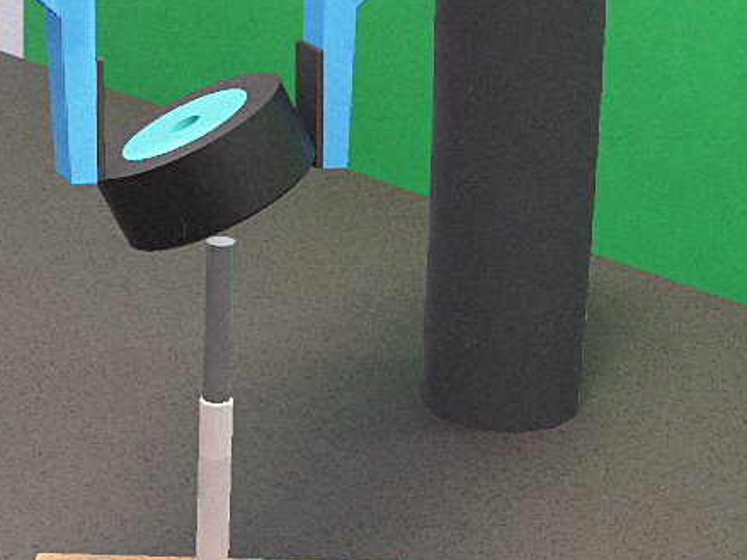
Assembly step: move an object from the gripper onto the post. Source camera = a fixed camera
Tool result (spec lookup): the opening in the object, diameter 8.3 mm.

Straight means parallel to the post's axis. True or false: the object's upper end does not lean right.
true
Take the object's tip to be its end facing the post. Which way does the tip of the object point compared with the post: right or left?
Right
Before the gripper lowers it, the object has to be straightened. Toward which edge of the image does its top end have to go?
Right
